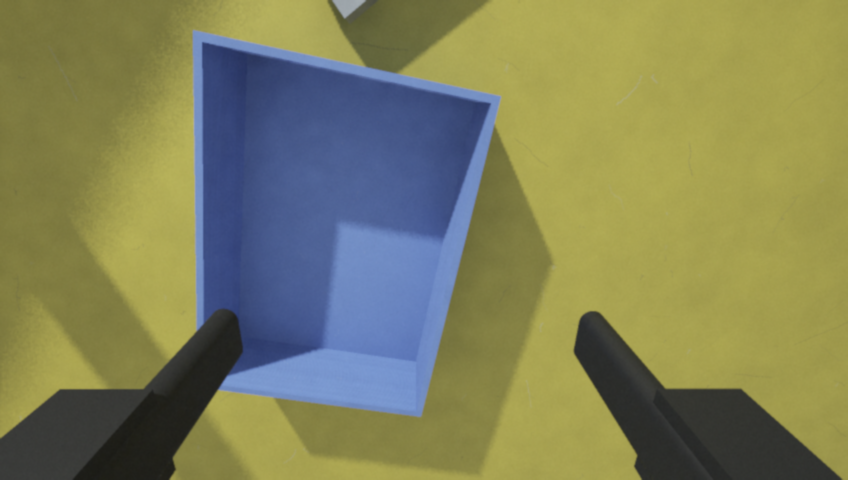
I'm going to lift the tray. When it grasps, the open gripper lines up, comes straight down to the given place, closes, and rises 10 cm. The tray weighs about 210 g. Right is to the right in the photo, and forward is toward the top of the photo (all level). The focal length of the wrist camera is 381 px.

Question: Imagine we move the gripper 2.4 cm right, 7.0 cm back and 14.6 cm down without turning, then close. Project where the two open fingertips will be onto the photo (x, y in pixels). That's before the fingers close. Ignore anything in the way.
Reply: (380, 296) and (513, 297)

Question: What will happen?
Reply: It's held firmly, and lifts cleanly.

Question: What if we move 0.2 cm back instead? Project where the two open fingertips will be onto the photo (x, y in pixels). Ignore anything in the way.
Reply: (243, 339) and (573, 340)

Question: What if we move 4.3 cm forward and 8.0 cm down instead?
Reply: (302, 142) and (517, 146)

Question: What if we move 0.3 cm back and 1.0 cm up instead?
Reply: (228, 361) and (587, 362)

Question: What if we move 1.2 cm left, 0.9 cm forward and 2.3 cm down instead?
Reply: (229, 267) and (515, 270)

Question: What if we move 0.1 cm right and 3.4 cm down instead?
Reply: (282, 278) and (540, 280)

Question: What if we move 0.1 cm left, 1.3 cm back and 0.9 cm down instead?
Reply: (257, 350) and (554, 351)

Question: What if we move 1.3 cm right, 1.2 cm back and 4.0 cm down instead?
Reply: (323, 299) and (562, 301)

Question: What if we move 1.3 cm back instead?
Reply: (249, 369) and (568, 369)
